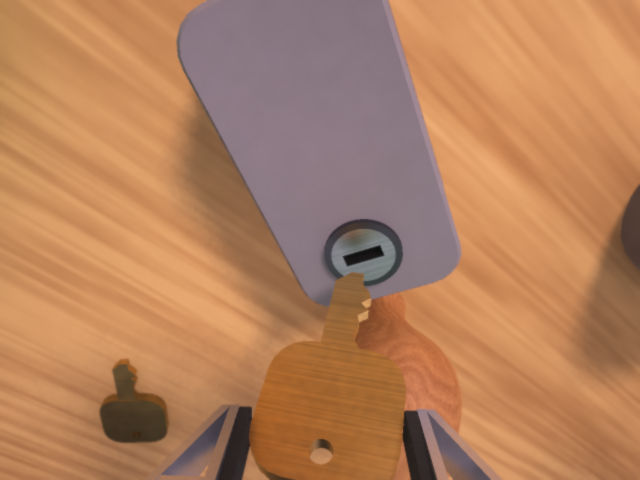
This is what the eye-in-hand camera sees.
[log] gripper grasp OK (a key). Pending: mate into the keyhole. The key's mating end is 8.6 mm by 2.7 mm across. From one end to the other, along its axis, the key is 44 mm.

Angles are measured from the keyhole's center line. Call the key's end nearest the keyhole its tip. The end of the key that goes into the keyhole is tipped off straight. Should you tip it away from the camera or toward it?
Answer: away

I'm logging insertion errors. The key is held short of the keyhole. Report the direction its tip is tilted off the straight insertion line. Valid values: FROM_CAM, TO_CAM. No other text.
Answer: TO_CAM

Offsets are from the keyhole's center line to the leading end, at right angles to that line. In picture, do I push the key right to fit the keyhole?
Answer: Yes

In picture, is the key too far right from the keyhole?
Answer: No

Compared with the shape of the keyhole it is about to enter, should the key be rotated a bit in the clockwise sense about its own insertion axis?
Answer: No

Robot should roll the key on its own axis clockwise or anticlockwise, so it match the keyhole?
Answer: anticlockwise

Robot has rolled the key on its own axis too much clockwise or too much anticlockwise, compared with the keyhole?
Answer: clockwise

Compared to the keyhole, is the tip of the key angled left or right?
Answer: Right.

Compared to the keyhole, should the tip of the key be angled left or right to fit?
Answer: Left.
